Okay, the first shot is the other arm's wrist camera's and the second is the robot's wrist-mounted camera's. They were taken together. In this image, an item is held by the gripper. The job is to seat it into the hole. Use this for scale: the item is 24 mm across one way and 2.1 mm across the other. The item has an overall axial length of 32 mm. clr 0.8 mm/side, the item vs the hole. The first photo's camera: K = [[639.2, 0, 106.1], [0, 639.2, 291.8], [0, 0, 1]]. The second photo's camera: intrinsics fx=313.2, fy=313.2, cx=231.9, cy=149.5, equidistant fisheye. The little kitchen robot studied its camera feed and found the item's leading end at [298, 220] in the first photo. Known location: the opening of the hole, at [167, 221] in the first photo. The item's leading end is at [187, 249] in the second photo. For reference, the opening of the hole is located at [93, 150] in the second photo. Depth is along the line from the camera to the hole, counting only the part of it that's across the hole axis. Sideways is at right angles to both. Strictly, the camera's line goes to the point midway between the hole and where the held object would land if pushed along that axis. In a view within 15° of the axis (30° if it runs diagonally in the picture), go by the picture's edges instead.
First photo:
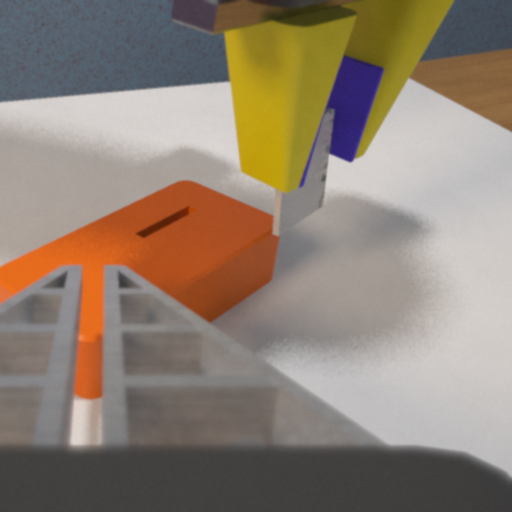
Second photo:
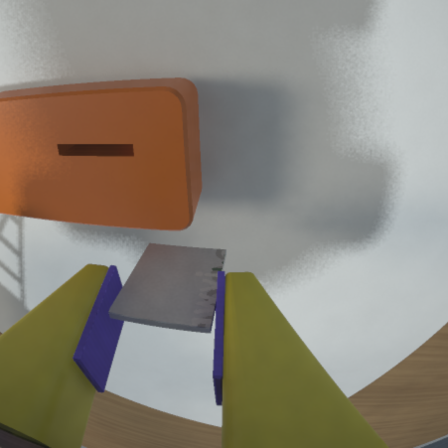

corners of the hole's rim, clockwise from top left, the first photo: [134, 233], [189, 205], [197, 209], [143, 238]
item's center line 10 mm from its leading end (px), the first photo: [301, 191]
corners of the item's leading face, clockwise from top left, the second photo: [149, 242], [226, 249], [226, 254], [150, 248]
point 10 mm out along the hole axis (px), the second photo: [77, 162]
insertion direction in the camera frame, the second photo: [0.04, -0.33, 0.94]
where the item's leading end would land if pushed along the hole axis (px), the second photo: [188, 243]
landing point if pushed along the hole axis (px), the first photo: [296, 227]
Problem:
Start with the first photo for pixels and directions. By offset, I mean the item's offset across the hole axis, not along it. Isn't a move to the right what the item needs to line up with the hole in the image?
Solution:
No
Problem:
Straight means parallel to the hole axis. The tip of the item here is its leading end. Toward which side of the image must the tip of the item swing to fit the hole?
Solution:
Left
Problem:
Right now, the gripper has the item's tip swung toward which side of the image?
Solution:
Right
